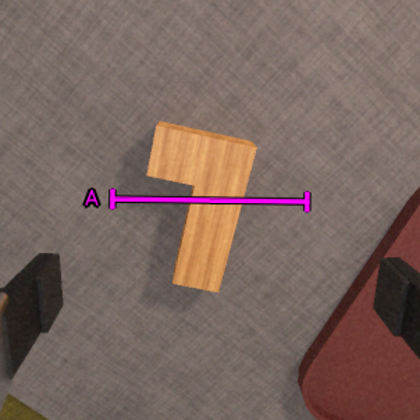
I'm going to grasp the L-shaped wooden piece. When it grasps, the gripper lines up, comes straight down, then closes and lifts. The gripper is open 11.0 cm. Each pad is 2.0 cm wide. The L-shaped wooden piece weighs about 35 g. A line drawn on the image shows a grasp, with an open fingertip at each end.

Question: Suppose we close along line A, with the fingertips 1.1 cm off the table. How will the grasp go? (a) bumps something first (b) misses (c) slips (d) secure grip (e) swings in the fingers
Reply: d
